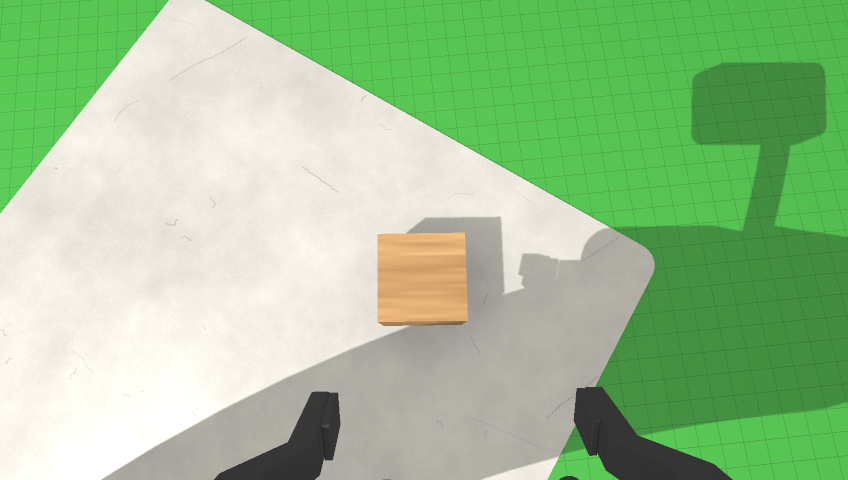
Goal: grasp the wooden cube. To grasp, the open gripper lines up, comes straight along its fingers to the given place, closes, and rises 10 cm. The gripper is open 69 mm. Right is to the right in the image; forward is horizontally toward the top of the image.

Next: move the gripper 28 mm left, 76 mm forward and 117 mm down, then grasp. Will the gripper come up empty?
Yes.

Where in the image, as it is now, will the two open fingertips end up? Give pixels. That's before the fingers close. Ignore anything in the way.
(325, 238) and (452, 236)

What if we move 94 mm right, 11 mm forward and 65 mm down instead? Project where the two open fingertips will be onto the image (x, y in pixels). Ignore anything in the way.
(589, 363) and (753, 360)

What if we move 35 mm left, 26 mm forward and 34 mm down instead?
(261, 322) and (449, 319)

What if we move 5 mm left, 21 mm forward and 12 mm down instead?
(332, 337) and (545, 334)
